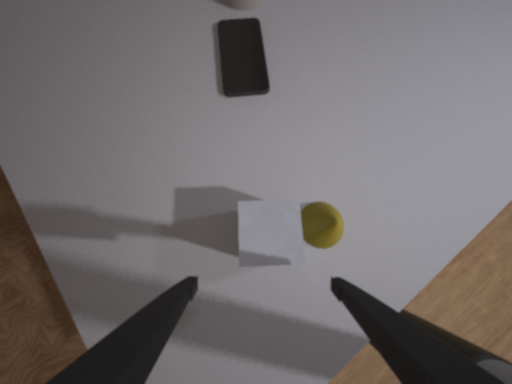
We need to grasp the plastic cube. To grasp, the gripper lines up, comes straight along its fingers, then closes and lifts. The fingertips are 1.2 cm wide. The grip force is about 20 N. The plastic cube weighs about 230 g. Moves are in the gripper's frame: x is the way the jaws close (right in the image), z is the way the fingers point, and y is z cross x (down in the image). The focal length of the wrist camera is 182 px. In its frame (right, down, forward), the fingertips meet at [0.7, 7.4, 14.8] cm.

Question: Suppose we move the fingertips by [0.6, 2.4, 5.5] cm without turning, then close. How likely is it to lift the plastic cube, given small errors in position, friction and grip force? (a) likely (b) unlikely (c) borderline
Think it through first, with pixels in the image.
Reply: Open fingertips: [218, 277] and [314, 278]
Their height above the table: 2.8 cm
Way in: clear.
Between the pads: nothing. They close 1.2 cm to the side of it.
Answer: b
